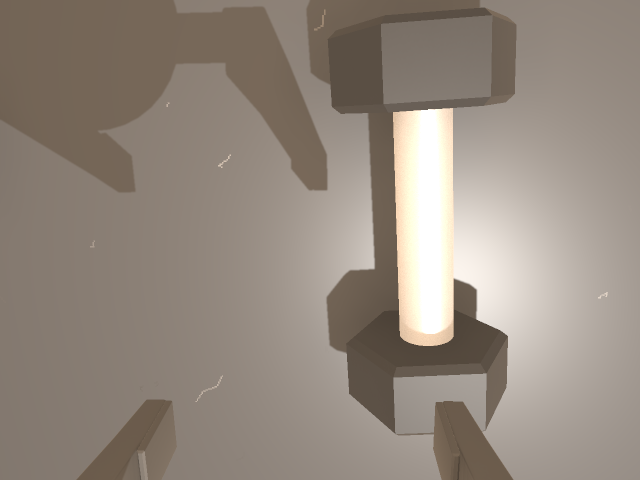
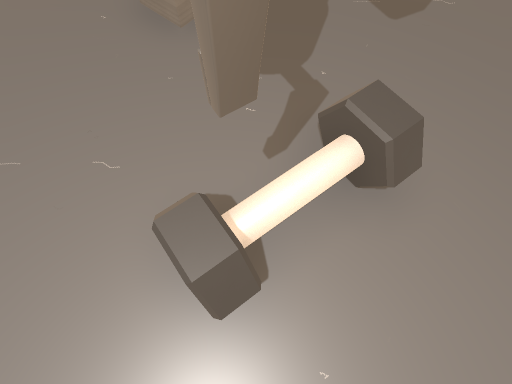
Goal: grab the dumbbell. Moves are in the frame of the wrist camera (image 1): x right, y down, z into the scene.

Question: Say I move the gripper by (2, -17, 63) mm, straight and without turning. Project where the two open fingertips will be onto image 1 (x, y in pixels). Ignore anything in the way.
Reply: (224, 324) and (404, 324)

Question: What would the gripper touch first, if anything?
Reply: Nothing
